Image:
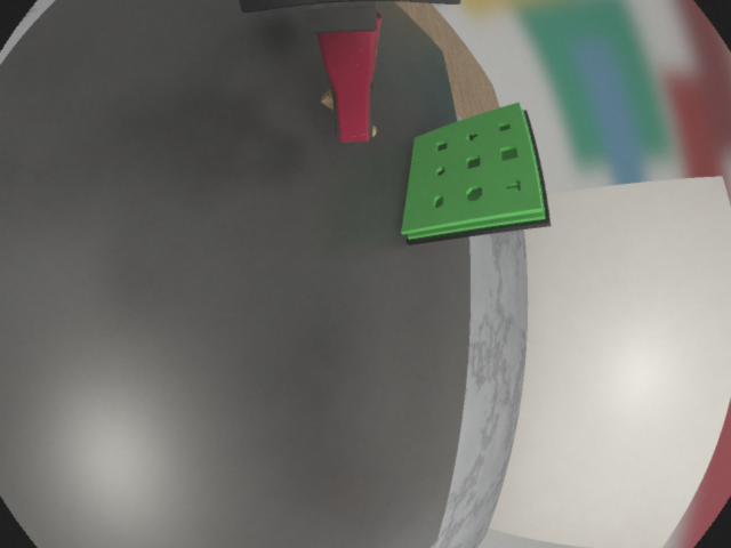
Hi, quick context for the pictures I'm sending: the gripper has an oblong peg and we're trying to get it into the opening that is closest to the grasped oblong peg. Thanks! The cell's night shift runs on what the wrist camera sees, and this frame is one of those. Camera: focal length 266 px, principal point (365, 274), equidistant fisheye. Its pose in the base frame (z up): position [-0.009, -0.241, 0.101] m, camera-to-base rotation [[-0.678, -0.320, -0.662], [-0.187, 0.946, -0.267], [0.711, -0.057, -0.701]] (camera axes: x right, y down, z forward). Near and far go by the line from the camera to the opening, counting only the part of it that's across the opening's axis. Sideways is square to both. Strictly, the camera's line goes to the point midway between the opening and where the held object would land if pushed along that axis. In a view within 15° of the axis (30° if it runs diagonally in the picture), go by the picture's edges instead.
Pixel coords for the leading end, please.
(371, 133)
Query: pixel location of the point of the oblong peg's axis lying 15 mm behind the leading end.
(349, 114)
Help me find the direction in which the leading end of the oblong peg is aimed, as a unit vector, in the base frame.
[-1.00, -0.01, 0.00]
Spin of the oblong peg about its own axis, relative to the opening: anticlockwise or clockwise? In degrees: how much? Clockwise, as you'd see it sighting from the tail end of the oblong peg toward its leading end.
Can't tell exactly from this view: probably between 6 degrees clockwise and 22 degrees anticlockwise. A closer look or another angle would help.
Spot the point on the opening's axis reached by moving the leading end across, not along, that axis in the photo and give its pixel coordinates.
(371, 137)
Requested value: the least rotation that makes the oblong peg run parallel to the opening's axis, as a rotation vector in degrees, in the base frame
[0, 0, 0]
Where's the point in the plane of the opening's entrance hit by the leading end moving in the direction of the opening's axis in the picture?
(438, 197)
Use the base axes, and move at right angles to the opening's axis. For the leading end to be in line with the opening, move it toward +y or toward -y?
+y
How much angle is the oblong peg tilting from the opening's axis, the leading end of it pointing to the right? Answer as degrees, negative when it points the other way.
0
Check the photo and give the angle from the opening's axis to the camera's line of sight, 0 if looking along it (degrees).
45
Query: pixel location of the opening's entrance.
(438, 201)
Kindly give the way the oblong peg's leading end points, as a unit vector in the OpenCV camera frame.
[0.68, 0.31, 0.66]
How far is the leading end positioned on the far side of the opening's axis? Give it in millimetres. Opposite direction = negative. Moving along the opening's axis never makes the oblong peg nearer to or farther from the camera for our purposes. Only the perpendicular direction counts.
2.1
